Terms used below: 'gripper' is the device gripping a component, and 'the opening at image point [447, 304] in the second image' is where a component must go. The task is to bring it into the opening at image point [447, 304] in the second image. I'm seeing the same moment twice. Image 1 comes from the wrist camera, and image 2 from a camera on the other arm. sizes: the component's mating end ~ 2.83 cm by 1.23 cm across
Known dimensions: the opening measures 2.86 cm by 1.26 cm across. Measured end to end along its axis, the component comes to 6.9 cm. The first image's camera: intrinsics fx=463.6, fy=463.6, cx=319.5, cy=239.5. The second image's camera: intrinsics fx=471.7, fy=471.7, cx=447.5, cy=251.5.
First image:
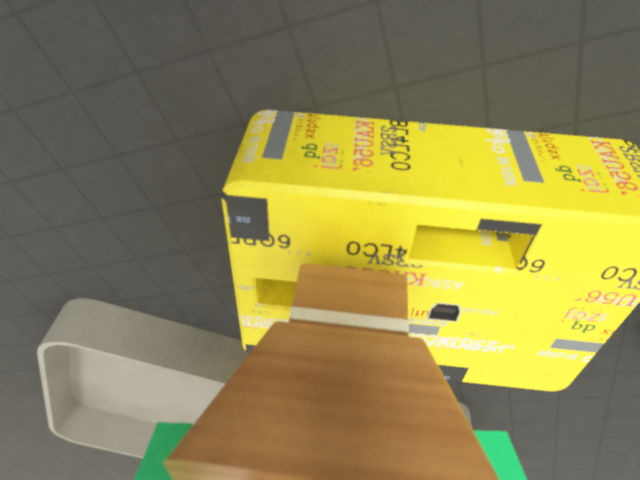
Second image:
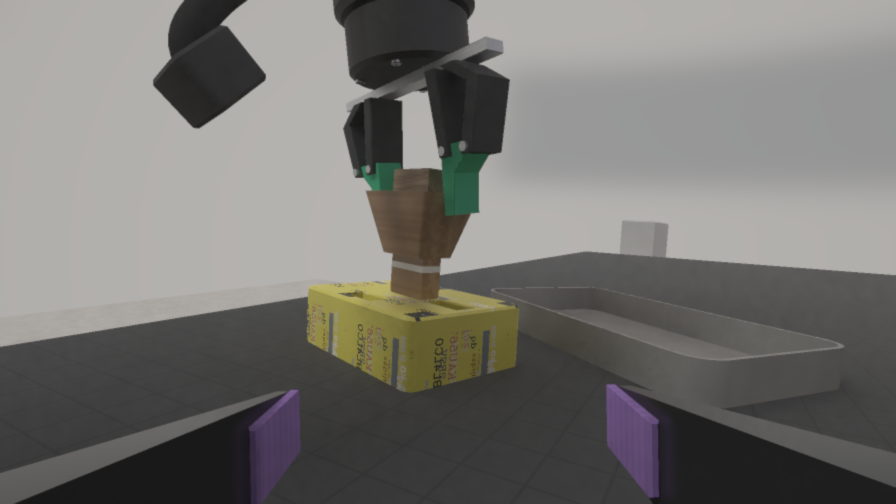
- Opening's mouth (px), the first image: [302, 297]
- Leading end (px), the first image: [351, 282]
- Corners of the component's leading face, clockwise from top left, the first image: [303, 263], [404, 274], [397, 301], [302, 290]
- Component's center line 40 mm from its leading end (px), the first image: [338, 427]
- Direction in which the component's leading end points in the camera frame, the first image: [0.12, -0.70, 0.70]
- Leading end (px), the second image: [413, 295]
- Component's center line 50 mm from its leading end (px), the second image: [419, 205]
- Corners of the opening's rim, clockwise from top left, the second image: [423, 301], [440, 299], [474, 307], [456, 310]
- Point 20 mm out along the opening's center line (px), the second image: [449, 268]
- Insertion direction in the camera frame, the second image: [-0.05, 1.00, 0.07]
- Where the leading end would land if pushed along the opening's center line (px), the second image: [413, 302]
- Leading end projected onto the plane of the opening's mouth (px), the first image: [352, 272]
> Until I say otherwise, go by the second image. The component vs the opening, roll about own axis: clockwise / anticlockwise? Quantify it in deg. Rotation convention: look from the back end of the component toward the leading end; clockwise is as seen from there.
Anticlockwise, 0.3°
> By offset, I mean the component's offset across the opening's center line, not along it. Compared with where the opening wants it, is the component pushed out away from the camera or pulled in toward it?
Pushed out
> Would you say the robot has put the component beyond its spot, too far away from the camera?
Yes
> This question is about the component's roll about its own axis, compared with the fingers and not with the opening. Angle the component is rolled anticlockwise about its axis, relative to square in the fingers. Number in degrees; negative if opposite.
0.3
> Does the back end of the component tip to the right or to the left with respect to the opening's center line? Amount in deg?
Right, 1.2°
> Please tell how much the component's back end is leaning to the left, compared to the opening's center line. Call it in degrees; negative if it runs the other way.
-1.2
